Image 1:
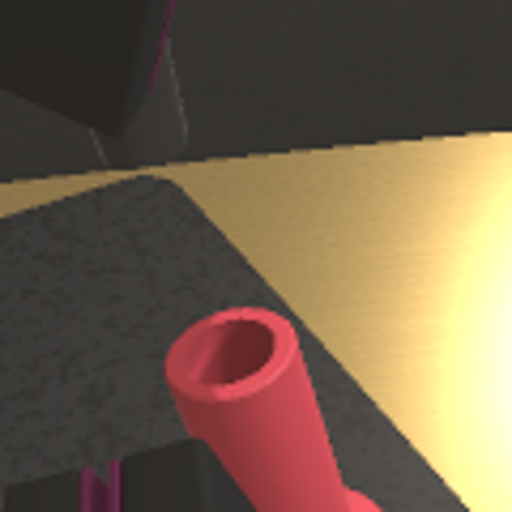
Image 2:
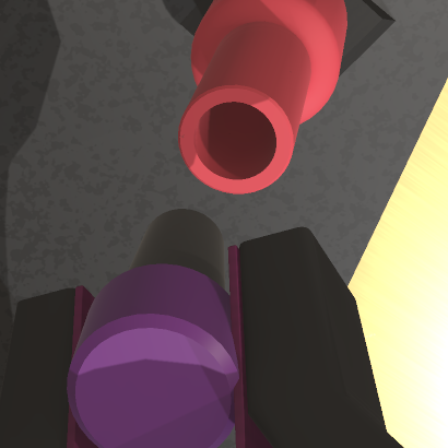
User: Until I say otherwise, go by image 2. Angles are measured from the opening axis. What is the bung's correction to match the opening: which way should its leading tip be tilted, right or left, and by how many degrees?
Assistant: Right, 4 degrees
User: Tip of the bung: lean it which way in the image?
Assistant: Right
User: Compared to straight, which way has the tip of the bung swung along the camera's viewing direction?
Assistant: Away from the camera
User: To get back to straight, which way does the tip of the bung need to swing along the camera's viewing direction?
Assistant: Toward the camera
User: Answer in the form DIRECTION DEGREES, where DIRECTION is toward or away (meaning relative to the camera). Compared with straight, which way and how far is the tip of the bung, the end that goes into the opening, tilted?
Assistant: away 4
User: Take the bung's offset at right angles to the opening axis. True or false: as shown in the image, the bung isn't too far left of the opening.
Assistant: False
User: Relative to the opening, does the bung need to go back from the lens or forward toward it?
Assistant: Forward toward the lens, 2 mm.
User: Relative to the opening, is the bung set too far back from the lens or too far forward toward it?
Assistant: Too far back from the lens, 2 mm.
